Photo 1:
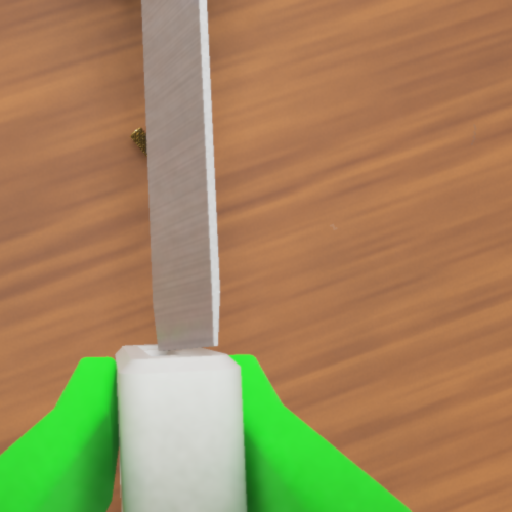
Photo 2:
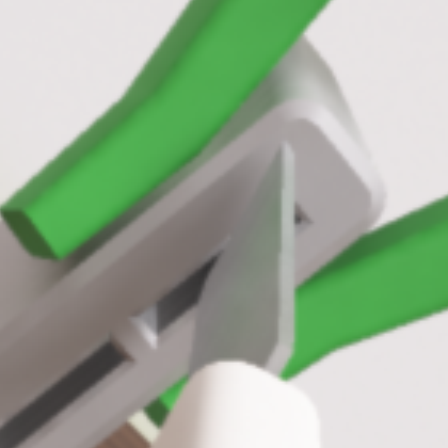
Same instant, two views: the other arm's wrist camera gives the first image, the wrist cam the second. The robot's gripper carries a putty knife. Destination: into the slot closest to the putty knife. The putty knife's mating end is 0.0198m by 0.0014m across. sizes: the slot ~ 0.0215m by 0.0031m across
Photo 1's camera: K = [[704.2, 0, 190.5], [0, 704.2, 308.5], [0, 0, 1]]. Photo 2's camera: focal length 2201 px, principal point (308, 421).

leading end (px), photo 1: (186, 348)
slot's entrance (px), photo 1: (161, 352)
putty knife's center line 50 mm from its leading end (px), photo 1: (173, 46)
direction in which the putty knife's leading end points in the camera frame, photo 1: [0.04, 1.00, -0.08]
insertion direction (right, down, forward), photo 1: [0.04, 1.00, -0.02]
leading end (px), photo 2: (247, 212)
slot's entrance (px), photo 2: (220, 270)
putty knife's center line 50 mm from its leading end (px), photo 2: (235, 351)
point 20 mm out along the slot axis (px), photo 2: (224, 317)
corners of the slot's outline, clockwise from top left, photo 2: (138, 318), (285, 201), (302, 222), (156, 338)
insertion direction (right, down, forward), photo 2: [-0.06, -0.31, 0.95]
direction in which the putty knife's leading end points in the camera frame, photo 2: [-0.01, -0.34, 0.94]
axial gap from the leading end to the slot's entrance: 0.7 mm
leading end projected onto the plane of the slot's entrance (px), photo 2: (247, 210)
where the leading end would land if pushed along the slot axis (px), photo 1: (186, 353)

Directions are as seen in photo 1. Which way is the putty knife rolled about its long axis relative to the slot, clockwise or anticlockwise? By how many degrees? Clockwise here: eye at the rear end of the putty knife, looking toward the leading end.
anticlockwise, 22.8 degrees

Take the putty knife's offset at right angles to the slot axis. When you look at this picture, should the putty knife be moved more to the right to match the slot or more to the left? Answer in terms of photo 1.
left

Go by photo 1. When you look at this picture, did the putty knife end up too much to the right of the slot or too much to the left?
right

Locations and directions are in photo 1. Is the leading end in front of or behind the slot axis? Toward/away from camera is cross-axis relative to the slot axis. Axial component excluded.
in front

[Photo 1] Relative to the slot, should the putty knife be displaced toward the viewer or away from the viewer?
Away from the viewer

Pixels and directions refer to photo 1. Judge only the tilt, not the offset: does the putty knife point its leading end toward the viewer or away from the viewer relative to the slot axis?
toward

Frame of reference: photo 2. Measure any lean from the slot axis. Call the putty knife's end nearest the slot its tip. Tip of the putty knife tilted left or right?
Right
